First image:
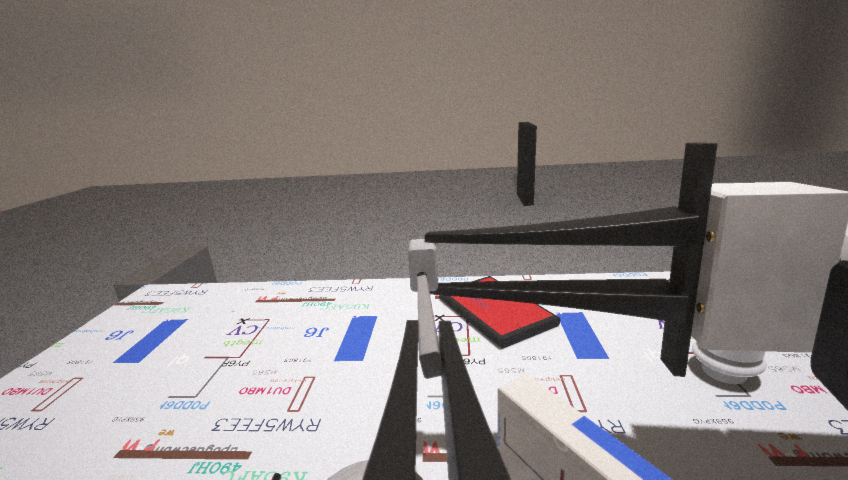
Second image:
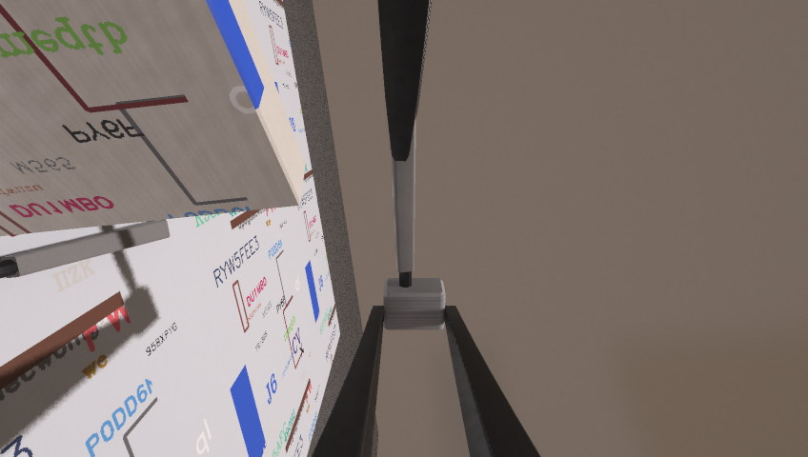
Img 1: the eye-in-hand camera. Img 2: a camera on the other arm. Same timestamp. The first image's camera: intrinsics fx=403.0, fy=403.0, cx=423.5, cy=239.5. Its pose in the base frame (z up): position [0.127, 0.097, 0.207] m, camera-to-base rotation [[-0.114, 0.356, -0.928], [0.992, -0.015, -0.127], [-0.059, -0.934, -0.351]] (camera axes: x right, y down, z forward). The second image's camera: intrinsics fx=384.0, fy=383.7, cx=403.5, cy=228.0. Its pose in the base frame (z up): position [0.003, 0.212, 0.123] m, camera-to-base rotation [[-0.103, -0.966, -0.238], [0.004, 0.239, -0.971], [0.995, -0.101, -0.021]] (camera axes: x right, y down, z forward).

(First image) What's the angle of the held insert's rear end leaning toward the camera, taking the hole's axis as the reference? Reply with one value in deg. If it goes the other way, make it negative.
-0.9

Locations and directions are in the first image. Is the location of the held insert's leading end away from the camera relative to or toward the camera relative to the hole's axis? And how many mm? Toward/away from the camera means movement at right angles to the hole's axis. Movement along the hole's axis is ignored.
0 mm

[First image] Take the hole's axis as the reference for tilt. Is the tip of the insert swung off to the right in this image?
No.

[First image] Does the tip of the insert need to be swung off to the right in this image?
Yes.

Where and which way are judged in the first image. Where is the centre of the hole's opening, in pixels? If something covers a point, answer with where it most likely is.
[422, 276]

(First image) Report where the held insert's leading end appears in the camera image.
[422, 276]

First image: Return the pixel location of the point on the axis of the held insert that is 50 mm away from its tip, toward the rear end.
[427, 323]

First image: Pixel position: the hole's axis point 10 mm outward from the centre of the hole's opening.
[422, 283]

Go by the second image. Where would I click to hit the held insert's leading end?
[405, 283]

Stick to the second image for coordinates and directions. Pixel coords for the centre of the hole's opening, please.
[405, 284]

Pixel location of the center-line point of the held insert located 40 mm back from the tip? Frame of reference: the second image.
[403, 186]

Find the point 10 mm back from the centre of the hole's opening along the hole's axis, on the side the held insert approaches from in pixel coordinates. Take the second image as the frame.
[405, 261]

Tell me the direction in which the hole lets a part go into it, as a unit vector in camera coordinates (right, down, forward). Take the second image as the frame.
[0.00, 0.93, 0.36]

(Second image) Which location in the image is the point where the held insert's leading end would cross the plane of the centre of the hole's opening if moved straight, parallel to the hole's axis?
[405, 284]

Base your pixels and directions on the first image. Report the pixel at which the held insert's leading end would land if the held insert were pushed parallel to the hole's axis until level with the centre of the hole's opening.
[422, 276]
